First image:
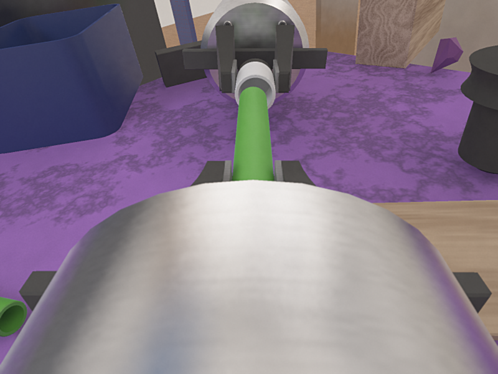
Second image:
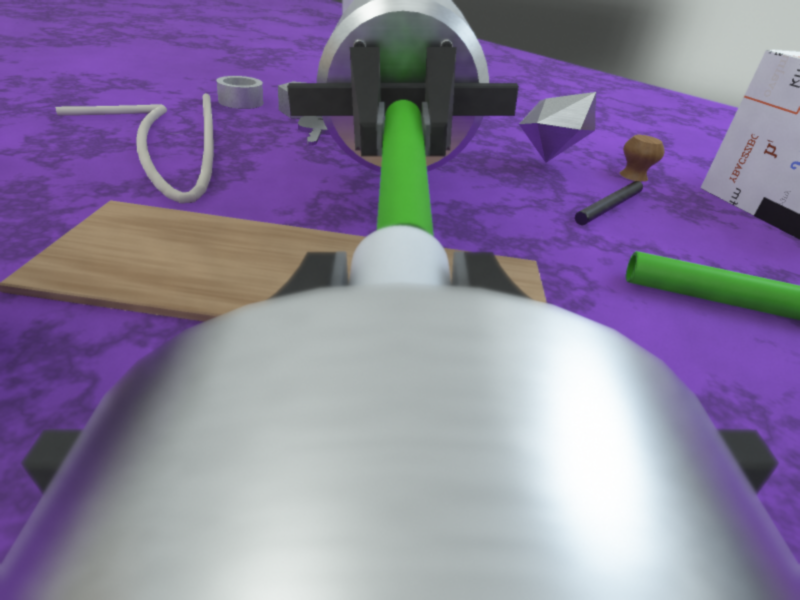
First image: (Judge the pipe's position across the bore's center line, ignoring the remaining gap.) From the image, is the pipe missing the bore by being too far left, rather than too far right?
Yes
